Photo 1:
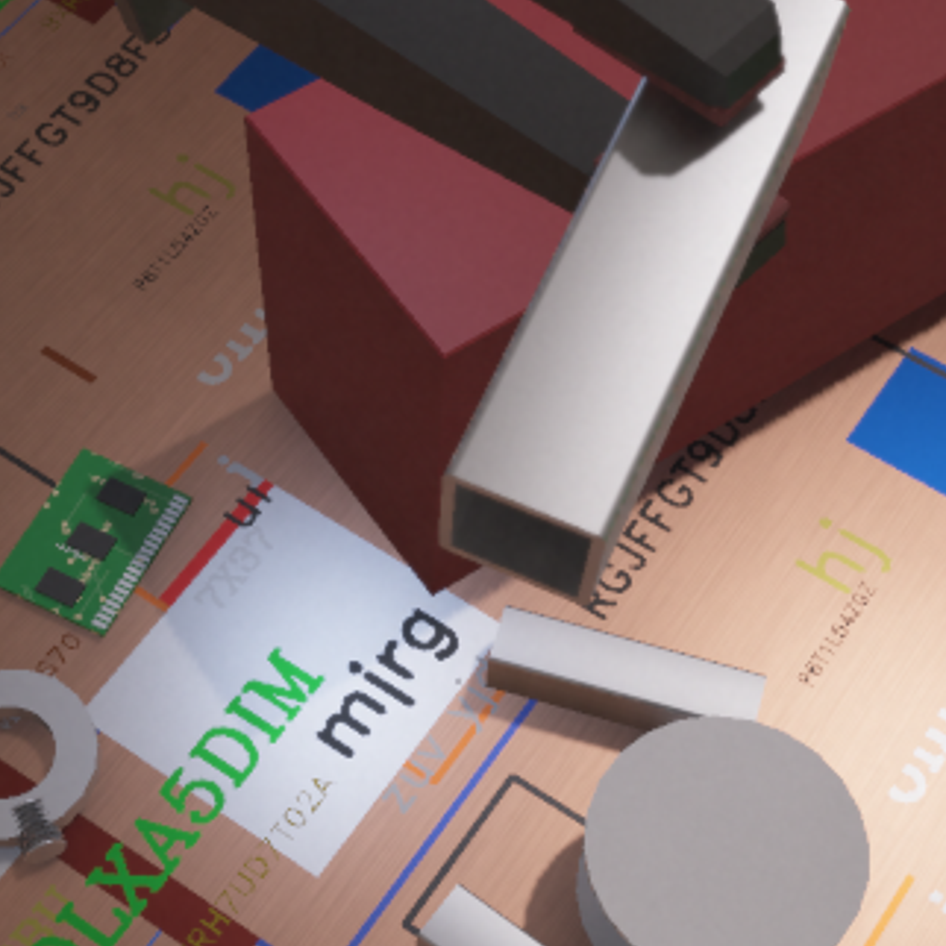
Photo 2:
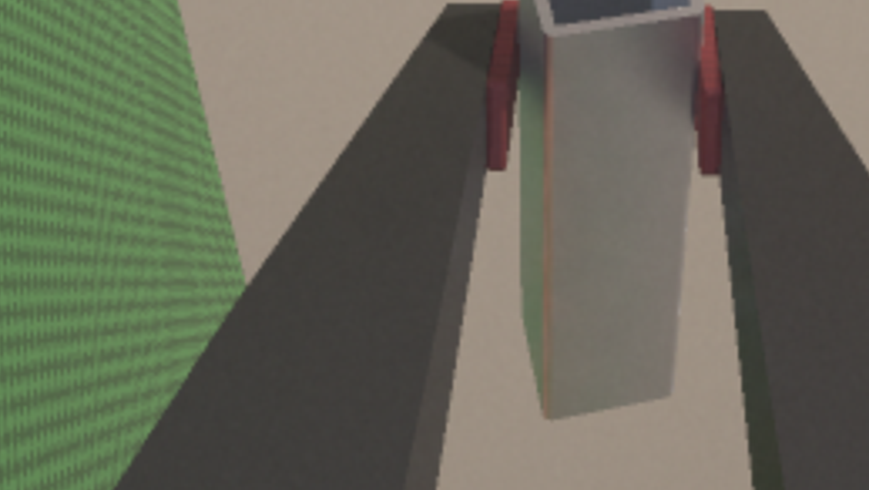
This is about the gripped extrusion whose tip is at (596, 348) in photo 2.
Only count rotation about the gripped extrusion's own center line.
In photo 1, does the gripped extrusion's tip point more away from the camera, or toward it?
toward
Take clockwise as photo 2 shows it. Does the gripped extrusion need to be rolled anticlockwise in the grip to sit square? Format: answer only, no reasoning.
no
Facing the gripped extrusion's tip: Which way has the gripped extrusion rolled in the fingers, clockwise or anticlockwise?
clockwise
